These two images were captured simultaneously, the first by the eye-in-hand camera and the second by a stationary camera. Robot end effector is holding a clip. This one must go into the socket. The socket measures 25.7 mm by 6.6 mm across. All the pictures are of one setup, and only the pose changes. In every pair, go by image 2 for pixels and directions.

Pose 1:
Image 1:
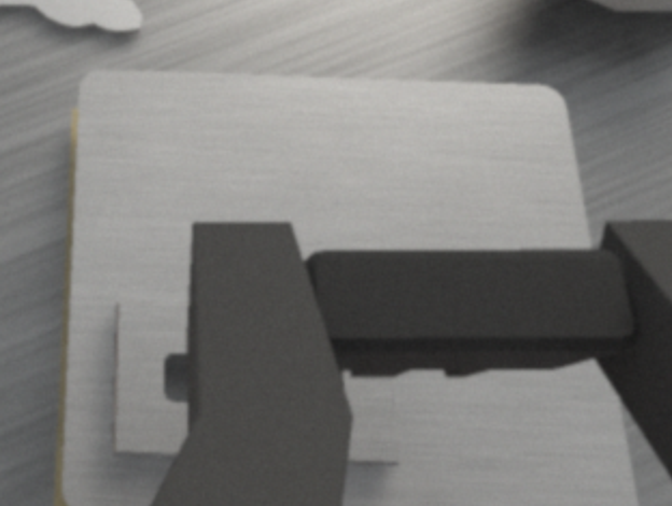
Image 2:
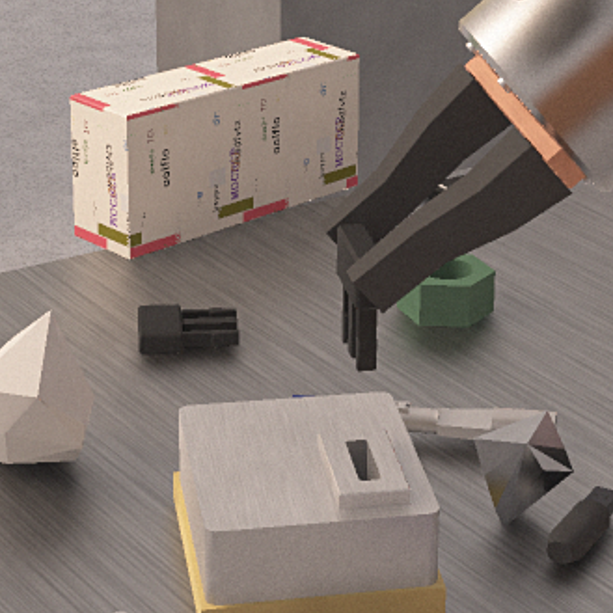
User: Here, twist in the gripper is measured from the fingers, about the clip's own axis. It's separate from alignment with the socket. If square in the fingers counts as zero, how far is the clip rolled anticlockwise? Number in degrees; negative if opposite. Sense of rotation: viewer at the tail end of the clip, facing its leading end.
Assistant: 0
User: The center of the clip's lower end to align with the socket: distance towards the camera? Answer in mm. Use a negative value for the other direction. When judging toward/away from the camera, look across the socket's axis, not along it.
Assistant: 9
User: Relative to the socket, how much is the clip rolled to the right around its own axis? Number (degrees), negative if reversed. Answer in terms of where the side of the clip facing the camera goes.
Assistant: 2
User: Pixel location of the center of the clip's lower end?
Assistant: (358, 355)
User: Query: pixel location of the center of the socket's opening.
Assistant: (363, 459)
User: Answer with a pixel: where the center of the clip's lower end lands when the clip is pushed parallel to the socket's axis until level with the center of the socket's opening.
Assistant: (357, 446)
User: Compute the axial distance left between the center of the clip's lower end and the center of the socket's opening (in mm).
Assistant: 30 mm

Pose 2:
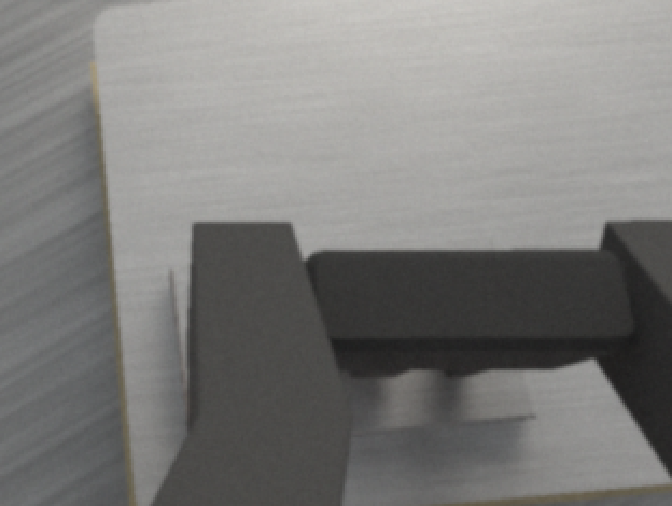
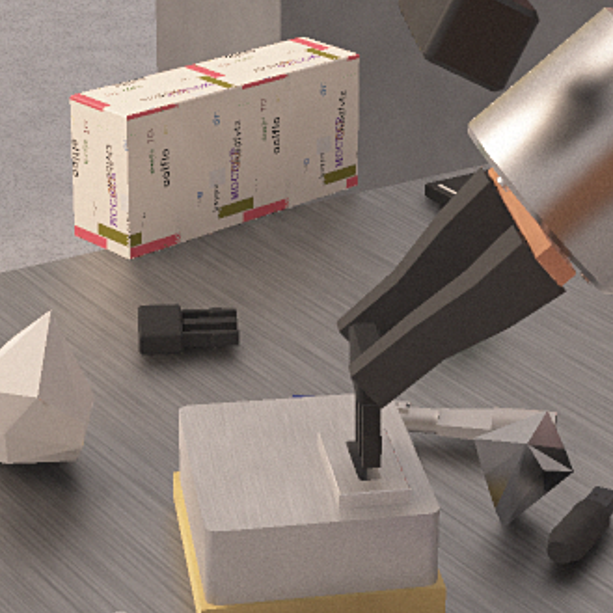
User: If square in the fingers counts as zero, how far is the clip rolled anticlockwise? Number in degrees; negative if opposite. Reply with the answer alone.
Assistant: 0
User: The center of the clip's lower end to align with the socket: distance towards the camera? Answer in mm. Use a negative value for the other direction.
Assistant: 2
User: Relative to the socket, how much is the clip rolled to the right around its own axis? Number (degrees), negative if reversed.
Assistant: -4
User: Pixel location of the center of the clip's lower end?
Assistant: (368, 453)
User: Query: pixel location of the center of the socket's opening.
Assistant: (363, 459)
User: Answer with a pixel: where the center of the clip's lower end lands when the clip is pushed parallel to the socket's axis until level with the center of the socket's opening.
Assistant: (368, 456)
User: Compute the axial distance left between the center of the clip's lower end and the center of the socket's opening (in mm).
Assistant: 1 mm
